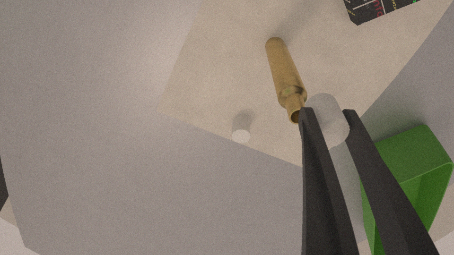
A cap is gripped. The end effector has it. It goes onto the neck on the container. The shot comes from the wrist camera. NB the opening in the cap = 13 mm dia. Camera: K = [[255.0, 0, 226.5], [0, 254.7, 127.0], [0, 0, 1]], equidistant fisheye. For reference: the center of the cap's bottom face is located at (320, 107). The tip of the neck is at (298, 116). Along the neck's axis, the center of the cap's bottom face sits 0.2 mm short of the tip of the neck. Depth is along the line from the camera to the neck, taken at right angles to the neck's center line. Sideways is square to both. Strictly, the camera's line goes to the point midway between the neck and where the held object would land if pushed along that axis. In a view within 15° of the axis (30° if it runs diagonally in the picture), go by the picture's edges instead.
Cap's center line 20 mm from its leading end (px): (330, 131)
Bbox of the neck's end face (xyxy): [288, 108, 308, 124]
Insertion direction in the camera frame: [0.03, -0.64, 0.77]
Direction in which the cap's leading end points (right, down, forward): [0.03, -0.64, 0.77]
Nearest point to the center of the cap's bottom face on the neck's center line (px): (298, 116)
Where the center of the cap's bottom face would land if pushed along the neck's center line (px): (320, 107)
